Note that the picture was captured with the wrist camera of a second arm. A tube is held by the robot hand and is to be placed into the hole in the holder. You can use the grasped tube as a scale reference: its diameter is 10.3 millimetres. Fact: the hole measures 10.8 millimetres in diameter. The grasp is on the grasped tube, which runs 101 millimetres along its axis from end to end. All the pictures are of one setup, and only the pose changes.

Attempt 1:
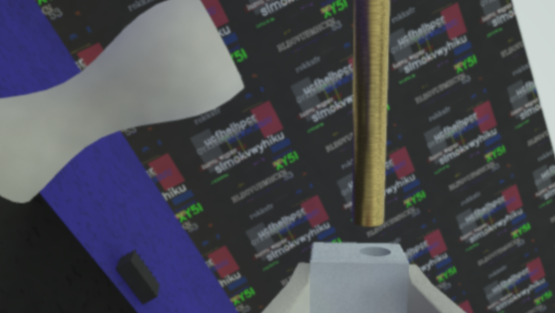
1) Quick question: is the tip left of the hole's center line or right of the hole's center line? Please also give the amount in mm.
left, 2.8 mm
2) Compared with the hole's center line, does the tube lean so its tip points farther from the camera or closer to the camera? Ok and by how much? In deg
farther, 5°
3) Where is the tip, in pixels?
[367, 221]
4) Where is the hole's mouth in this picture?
[375, 251]

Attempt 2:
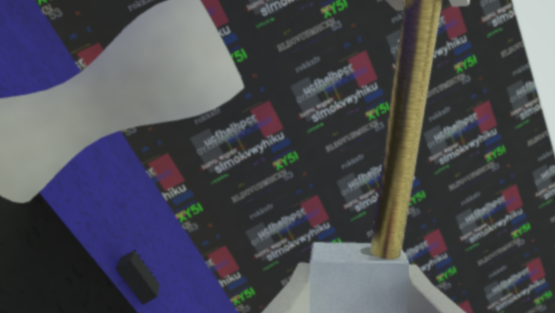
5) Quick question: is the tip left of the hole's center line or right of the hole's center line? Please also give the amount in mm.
right, 3.5 mm
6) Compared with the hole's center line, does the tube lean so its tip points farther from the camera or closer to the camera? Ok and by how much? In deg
farther, 7°
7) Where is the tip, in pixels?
[385, 252]
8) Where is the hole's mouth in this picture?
[375, 251]

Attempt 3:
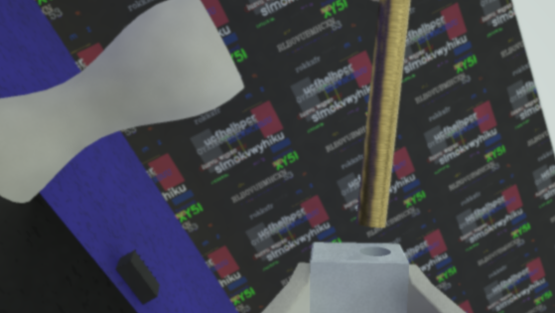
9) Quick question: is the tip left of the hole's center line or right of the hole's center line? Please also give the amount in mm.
left, 1.9 mm
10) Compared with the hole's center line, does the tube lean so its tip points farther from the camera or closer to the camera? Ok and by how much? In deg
closer, 7°
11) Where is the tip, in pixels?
[370, 224]
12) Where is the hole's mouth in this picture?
[375, 251]

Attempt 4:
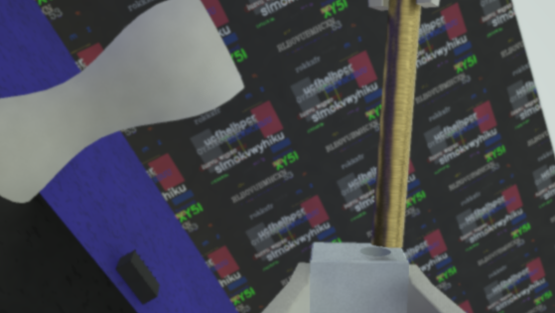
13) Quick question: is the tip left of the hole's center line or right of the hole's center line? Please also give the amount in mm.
right, 3.7 mm
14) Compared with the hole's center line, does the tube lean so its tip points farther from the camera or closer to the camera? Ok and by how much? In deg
closer, 10°
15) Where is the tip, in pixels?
[386, 245]
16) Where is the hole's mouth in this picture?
[375, 251]

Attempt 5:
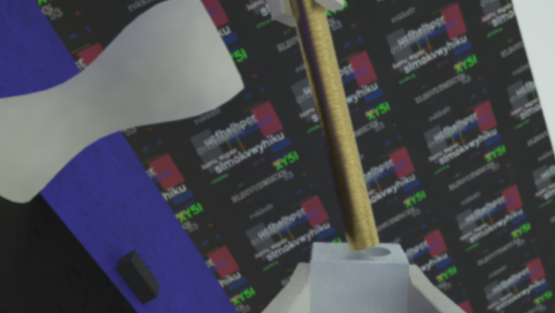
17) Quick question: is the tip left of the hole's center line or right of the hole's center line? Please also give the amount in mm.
left, 3.8 mm
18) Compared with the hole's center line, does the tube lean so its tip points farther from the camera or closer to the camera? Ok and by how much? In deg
closer, 4°
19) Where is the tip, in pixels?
[364, 245]
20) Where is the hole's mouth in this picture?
[375, 251]

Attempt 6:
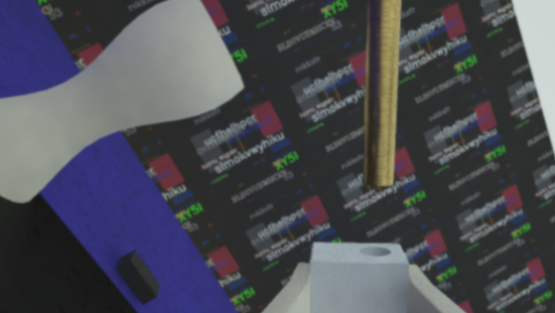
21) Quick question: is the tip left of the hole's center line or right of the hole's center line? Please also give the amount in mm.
0.0 mm
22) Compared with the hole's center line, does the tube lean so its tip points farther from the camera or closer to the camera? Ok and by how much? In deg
0°
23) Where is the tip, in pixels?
[377, 183]
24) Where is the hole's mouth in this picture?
[375, 251]

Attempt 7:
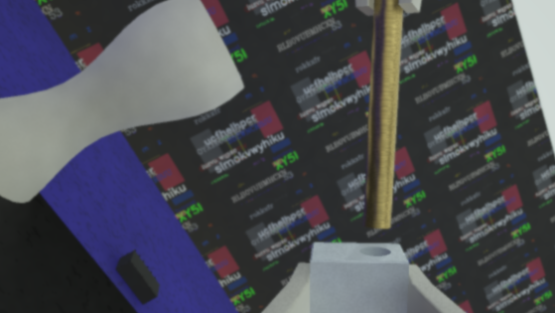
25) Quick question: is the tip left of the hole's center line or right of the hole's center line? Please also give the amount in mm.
right, 0.2 mm
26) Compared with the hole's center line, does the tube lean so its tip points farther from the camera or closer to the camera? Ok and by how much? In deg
closer, 5°
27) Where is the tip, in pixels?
[376, 226]
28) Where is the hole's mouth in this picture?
[375, 251]

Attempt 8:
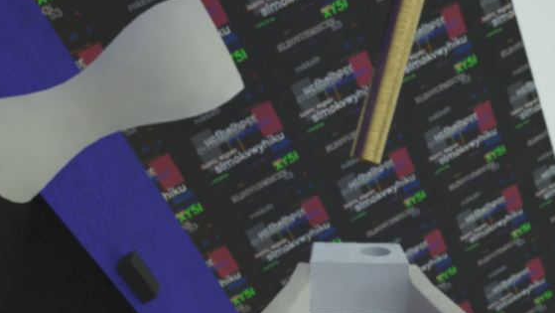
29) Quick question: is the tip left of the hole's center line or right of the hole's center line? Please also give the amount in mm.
left, 4.7 mm
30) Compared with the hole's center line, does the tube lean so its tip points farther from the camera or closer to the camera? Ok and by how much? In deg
closer, 11°
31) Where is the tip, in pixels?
[364, 160]
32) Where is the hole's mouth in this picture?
[375, 251]
